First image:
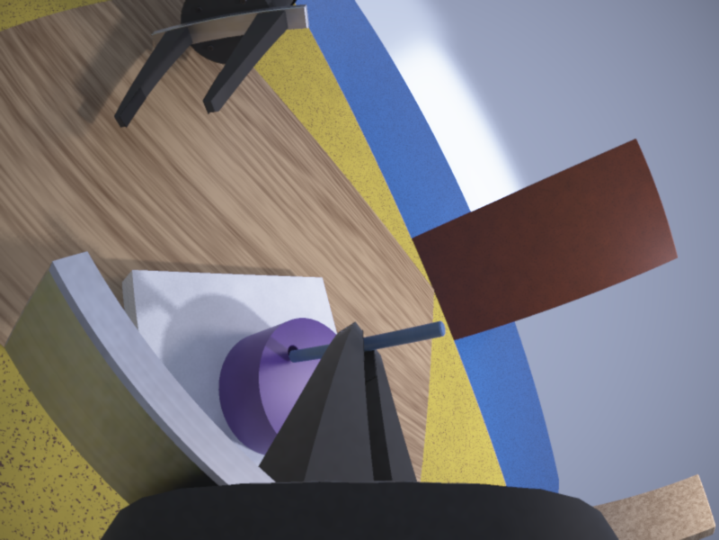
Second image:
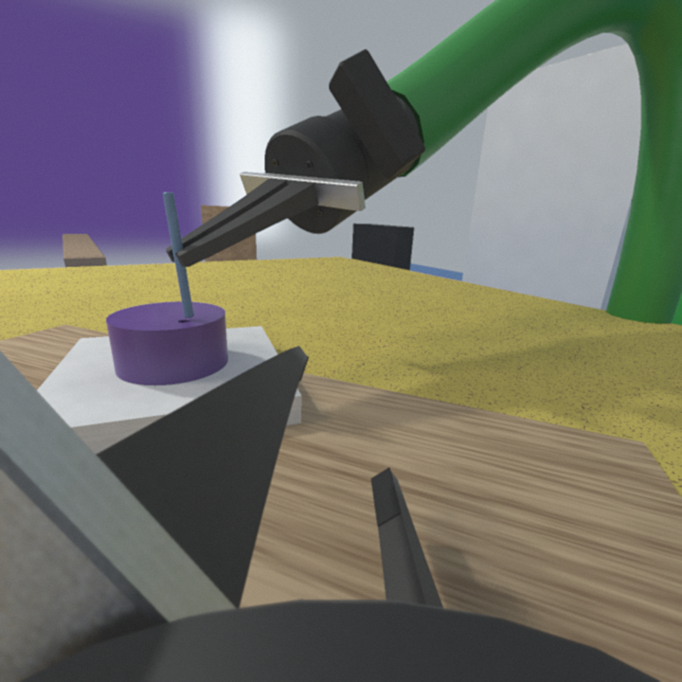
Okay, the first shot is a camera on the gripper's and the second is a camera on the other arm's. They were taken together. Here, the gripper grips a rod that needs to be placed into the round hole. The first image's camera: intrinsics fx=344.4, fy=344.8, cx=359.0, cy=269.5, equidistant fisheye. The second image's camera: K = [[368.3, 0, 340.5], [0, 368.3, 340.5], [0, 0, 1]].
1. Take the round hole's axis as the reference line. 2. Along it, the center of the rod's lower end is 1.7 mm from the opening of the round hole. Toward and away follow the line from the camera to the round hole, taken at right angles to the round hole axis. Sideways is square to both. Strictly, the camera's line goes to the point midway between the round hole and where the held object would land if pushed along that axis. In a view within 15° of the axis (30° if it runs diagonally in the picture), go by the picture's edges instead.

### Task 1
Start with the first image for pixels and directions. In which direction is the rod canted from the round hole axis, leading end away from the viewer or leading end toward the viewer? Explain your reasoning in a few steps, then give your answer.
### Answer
If it were straight, the rod would be seen about 44° from end-on
It's seen about 48° from end-on
Its back end leans 48 - 44 = 4° away from the viewer, so its leading end points toward the viewer
=> Toward
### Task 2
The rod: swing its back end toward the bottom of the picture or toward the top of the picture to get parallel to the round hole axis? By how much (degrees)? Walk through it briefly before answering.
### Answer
Leading end at (292, 356)
50 mm back along its center line: (390, 339)
If it were straight, that would be at (384, 329)
The difference has a component of 11.2 px toward the bottom of the picture
At about 2.68 px/mm, that's 11.2 / 2.68 = 4.2 mm
Its back end leans asin(4.2 / 50) = 5° that way, so its leading end points toward the top of the picture
=> Up, 5°
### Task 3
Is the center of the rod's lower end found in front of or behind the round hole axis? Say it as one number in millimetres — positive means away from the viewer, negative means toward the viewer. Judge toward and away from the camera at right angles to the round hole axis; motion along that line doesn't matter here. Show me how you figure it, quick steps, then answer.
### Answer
The first image: leading end at (292, 356), round hole at (293, 352)
The second image: leading end at (189, 317), round hole at (184, 321)
Let g be the gap along the axis, d the offset away from the first image's camera, and s the offset downward in the first image
s ≈ 1.8 mm
In the first image it looks -1.1 mm out along the axis: 0.7 g + 0.72 d - 0.01 s = -1.1
In the second image it looks 3.2 mm across the axis (right is positive): -1.0 d - 0.01 s = 3.2
Solving: g = 1.8 mm, d = -3.2 mm
=> -3.2
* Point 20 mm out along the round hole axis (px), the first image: (325, 343)
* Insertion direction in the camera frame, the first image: [-0.79, 0.35, 0.51]
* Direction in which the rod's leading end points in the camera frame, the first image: [-0.84, 0.27, 0.47]
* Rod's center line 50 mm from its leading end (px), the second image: (174, 231)
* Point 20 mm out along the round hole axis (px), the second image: (180, 288)
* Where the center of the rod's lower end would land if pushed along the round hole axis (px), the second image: (189, 319)
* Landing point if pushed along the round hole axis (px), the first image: (290, 357)
